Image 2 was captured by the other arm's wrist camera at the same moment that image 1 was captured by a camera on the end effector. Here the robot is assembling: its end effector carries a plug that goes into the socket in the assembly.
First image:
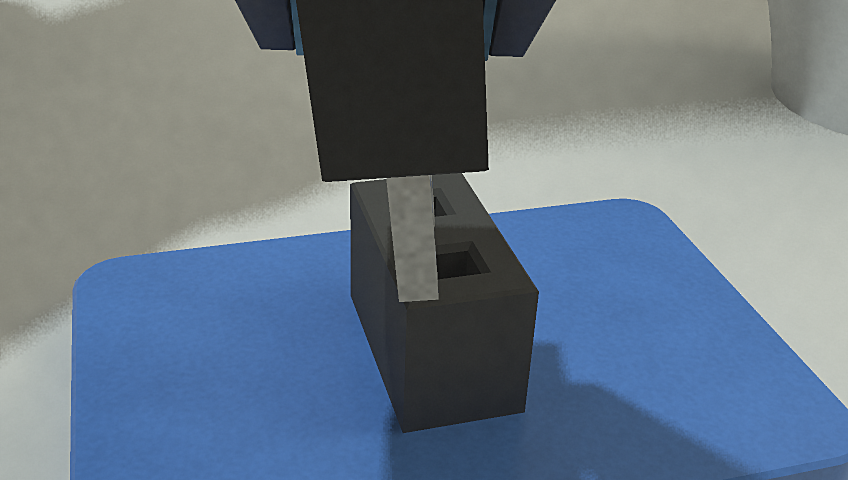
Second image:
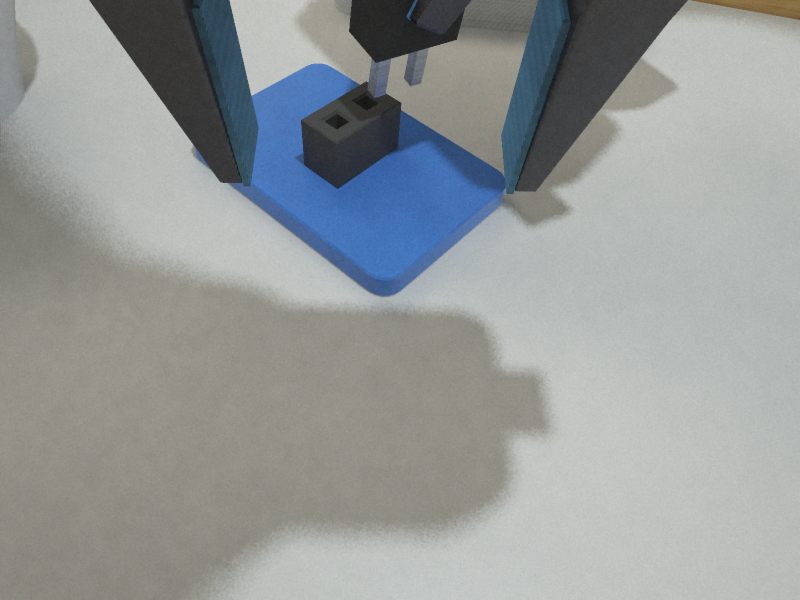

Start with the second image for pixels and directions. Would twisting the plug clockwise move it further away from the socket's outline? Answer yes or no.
Yes
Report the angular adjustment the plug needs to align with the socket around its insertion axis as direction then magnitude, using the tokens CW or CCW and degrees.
CCW 15
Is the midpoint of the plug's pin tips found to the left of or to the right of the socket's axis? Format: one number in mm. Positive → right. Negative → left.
11.6
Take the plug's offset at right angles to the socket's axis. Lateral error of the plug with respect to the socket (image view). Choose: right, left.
Right
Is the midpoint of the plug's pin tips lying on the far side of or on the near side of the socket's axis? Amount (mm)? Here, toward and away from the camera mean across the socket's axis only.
4.6 mm to the far side
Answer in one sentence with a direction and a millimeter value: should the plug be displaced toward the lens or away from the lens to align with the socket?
It should be displaced 4.6 mm toward the lens.
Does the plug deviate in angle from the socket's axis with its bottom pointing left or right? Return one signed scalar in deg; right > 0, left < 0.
-5
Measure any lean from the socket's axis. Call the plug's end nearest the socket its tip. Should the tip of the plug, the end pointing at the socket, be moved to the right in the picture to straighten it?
Yes
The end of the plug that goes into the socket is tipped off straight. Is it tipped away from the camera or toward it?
away
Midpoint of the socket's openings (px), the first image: (437, 230)
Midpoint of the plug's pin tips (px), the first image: (417, 251)
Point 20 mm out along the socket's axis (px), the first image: (445, 59)
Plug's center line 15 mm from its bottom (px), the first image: (405, 112)
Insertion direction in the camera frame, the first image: [-0.04, 0.84, 0.53]
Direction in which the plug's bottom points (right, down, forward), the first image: [0.07, 0.82, 0.56]
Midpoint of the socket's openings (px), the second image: (352, 110)
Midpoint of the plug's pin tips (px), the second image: (394, 86)
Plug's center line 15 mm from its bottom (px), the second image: (403, 39)
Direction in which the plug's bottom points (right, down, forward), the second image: [-0.15, 0.52, 0.84]
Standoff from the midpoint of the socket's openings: 5.1 mm
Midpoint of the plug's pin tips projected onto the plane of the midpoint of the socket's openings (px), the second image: (393, 102)
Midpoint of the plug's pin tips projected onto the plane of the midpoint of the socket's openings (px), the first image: (416, 294)
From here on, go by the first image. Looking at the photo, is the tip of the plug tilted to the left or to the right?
To the right.
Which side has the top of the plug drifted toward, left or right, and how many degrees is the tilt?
Left, 6°
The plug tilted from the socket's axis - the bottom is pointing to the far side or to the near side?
Far side
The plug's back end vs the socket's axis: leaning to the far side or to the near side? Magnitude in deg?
2° to the near side
